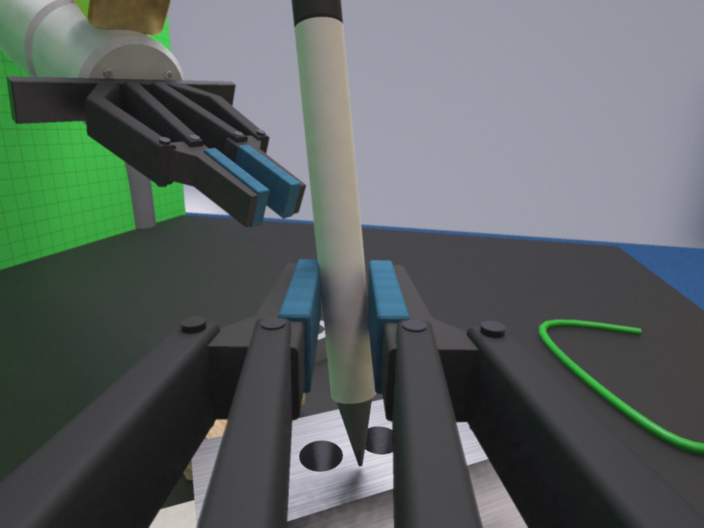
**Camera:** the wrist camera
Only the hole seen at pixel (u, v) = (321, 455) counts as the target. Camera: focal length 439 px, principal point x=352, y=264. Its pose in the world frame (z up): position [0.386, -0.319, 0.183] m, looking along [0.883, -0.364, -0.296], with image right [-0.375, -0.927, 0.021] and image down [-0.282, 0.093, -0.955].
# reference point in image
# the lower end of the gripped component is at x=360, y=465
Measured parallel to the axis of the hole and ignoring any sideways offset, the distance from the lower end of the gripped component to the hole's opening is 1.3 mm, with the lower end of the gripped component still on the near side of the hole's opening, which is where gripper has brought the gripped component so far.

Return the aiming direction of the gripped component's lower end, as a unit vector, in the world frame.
[-0.22, -0.03, -0.97]
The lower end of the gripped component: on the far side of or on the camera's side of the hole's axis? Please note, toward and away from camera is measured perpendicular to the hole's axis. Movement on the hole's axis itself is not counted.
Camera's side
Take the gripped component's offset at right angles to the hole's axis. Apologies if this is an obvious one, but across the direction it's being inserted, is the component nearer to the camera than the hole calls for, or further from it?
nearer
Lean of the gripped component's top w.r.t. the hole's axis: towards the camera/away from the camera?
Away
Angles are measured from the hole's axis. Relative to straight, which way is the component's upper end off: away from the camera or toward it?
Its upper end is off away from the camera.
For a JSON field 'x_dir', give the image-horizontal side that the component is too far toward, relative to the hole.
right
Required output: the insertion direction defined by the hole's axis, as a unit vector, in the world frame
[0.00, 0.00, -1.00]
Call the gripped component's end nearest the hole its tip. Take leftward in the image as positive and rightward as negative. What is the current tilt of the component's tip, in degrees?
-6.3°
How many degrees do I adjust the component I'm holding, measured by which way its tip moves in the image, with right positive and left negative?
-6.3°
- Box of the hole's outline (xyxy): [299, 440, 343, 471]
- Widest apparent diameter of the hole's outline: 44 px
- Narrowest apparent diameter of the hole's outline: 31 px
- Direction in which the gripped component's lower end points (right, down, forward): [0.09, 0.99, 0.10]
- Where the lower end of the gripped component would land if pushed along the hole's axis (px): x=360, y=468
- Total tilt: 13.1 degrees
